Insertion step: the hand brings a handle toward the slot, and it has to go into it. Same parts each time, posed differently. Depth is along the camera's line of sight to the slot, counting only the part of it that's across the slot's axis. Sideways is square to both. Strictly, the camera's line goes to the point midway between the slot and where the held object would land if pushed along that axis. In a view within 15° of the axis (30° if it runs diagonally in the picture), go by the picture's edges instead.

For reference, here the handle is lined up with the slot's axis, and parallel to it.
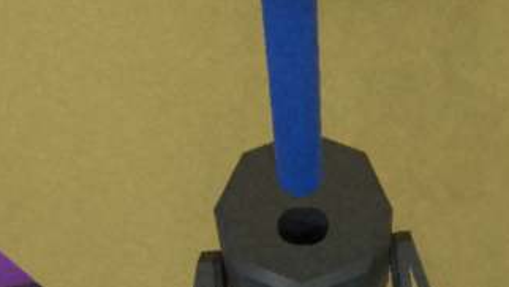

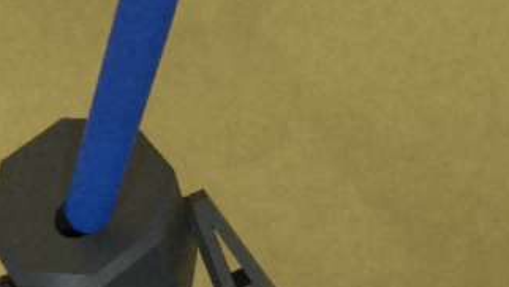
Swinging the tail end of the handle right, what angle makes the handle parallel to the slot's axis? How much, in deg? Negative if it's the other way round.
-19
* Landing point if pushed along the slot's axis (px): [86, 226]
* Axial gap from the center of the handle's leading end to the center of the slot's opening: 1.3 mm

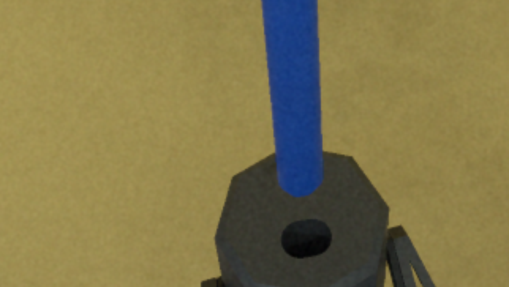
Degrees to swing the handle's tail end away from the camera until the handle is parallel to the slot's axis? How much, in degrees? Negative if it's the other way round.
0
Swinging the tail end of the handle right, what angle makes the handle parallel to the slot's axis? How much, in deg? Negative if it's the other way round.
0
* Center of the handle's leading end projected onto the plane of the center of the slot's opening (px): [304, 236]
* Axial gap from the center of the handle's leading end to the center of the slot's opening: 20.4 mm

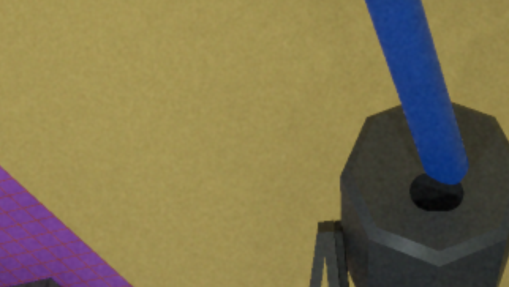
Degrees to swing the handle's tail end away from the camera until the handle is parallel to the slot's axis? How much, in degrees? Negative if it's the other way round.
3
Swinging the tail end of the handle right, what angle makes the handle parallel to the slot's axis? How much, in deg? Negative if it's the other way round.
12
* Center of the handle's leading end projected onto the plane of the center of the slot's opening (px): [447, 187]
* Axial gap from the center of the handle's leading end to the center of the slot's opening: 4.8 mm

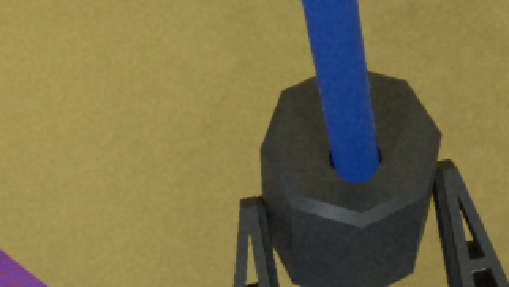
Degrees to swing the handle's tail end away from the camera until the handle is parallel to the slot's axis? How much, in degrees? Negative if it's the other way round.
2
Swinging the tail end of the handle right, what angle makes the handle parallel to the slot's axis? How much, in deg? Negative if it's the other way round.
6
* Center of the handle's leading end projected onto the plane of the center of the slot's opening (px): [357, 182]
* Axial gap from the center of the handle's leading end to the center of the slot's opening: 3.4 mm

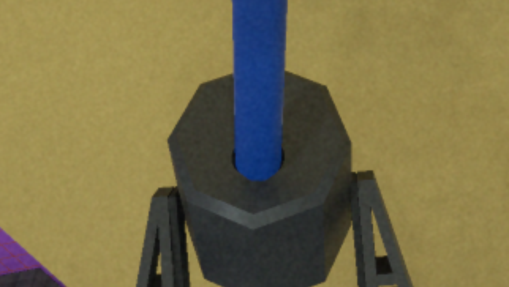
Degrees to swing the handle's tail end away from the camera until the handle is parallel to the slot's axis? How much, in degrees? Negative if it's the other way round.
2
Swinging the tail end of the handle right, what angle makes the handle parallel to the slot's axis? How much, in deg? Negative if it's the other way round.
-3
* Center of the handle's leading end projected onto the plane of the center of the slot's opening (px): [258, 174]
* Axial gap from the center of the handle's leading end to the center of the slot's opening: 1.1 mm

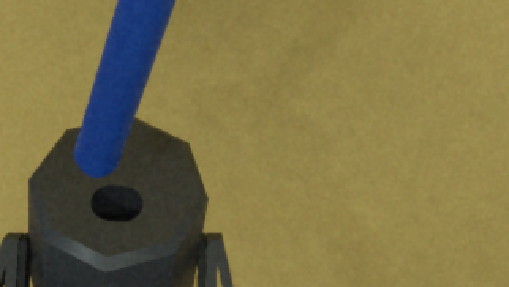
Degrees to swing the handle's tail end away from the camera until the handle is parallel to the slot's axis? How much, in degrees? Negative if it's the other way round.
7
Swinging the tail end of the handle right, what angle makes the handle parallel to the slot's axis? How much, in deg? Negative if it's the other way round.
-7
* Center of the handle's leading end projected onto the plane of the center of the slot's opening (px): [90, 215]
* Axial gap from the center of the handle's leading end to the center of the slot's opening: 16.3 mm

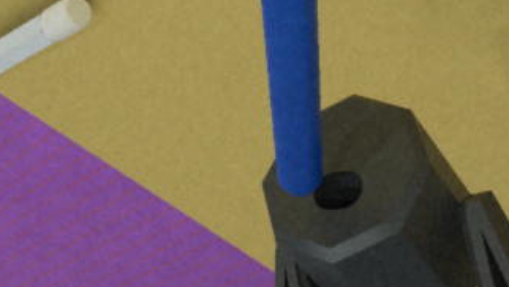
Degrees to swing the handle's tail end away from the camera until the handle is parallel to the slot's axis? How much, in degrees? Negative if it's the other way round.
17
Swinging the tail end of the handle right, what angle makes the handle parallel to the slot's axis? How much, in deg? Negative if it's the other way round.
-17
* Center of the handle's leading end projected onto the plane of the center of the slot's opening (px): [314, 201]
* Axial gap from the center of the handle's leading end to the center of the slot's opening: 5.8 mm
